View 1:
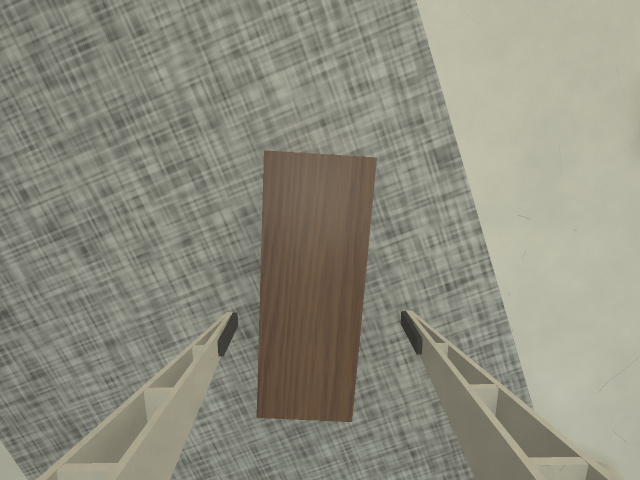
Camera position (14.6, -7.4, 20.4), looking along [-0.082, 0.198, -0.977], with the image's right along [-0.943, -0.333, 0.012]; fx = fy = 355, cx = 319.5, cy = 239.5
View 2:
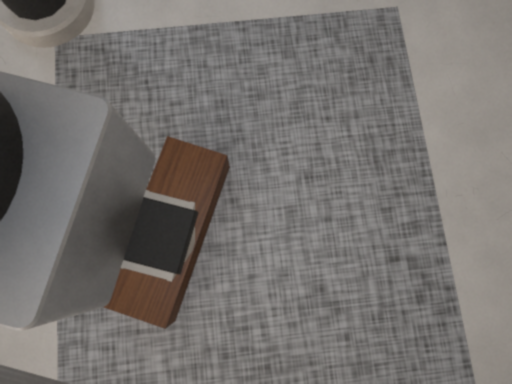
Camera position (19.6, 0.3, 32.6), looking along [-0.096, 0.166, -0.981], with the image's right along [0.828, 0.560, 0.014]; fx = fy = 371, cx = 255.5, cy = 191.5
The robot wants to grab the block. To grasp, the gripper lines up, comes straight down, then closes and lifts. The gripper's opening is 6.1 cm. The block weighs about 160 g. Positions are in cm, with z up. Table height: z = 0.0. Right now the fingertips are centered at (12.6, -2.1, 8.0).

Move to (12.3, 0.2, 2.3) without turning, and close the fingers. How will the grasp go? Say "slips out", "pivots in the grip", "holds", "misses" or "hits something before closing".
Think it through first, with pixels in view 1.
Open fingertips: (252, 312) and (364, 311)
Their height above the table: 2.3 cm
Way in: clear.
The fingers overlap it by 1.4 cm from their tips.
Width at the pads: 5.1 cm
Once gripped, the pads press on it head-on.
Weight: about 160 g
Center of mass: (312, 285), 1.4 cm horizontally from the middle of where it's gripped
The pads can hold that.
Answer: holds
